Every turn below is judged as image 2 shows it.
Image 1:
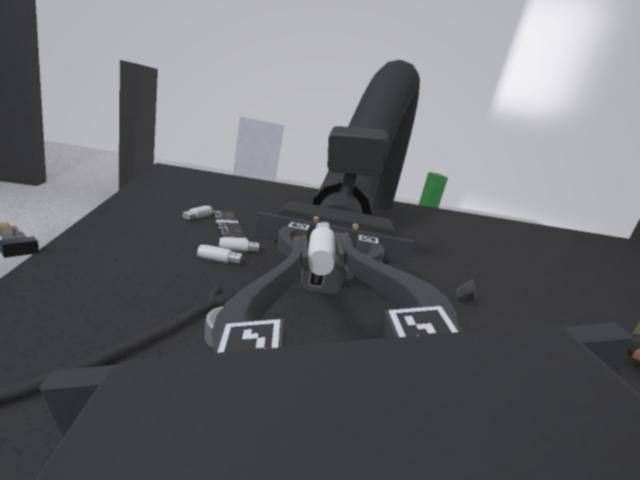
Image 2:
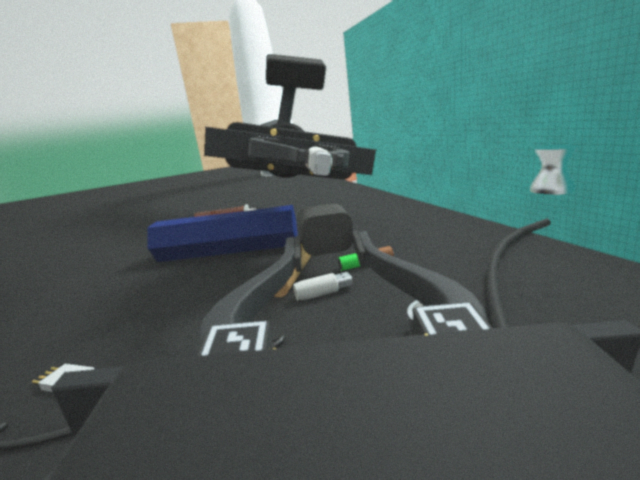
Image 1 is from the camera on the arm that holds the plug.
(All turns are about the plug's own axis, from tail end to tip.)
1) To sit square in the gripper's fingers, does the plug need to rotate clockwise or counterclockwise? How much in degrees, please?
0°
